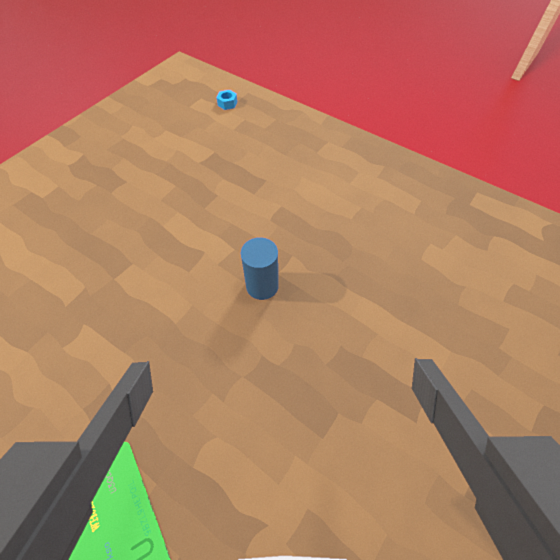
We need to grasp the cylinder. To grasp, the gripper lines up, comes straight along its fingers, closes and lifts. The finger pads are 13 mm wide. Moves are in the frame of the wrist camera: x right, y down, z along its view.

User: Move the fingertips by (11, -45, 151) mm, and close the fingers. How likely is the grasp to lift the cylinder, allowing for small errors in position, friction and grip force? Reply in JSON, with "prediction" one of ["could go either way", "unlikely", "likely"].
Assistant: {"prediction": "likely"}

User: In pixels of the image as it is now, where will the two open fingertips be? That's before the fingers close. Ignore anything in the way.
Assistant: (233, 266) and (358, 264)
